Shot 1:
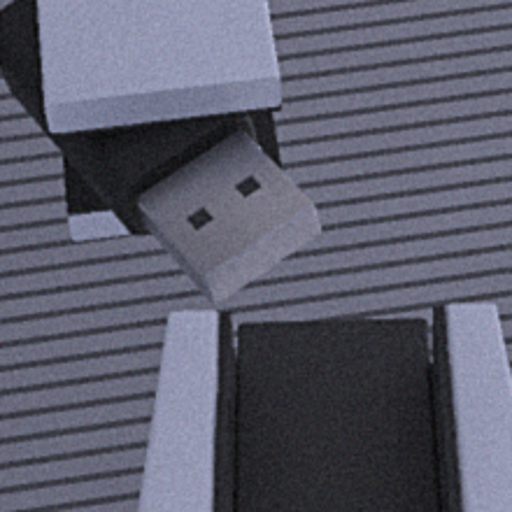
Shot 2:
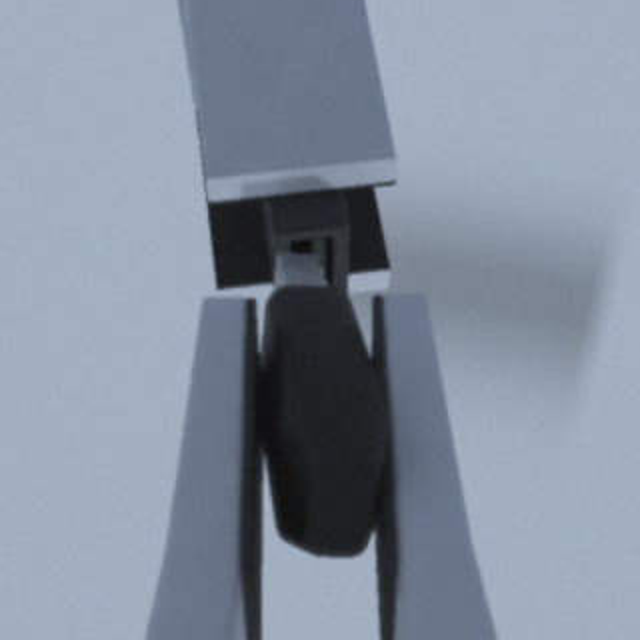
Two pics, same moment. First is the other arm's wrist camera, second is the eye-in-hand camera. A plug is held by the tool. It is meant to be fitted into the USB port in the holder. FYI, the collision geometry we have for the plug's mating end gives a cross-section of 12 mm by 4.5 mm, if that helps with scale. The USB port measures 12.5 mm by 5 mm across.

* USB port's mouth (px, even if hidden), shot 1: x=333, y=349
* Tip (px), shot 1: x=264, y=255
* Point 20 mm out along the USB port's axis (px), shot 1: x=328, y=182
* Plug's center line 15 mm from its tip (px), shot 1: x=175, y=158
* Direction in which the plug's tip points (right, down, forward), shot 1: [0.57, 0.55, -0.60]
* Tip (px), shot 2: x=292, y=304
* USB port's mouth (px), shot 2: x=312, y=269
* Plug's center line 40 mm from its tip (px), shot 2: x=337, y=497
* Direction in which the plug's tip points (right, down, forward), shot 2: [-0.12, -0.29, 0.95]
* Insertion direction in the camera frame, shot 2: [-0.14, -0.77, 0.62]
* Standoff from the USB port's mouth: 8.0 mm
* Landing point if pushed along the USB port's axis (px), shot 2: x=283, y=243
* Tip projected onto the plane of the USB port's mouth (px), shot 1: x=263, y=326

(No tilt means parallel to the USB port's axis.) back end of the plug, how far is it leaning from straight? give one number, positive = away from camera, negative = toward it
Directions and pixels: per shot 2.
-34°

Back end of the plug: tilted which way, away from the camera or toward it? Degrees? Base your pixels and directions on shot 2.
Toward the camera, 34°

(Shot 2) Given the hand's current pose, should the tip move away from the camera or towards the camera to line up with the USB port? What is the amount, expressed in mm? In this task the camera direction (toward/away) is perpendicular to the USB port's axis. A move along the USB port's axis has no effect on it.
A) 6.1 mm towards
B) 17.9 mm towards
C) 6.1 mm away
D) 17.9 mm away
C

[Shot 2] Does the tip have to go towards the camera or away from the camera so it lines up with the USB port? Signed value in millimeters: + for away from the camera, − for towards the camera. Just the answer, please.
6.1

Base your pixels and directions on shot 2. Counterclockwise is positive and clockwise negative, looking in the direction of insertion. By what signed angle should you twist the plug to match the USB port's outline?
+10°

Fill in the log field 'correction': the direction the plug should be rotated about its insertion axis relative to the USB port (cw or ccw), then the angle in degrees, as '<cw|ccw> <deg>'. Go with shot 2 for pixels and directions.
ccw 10

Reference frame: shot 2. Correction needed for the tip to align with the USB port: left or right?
Right

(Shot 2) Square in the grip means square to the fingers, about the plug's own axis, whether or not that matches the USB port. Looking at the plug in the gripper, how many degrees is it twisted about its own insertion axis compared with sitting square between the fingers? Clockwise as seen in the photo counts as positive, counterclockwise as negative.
7°

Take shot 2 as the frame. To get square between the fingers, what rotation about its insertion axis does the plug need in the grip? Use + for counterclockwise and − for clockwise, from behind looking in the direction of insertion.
7°
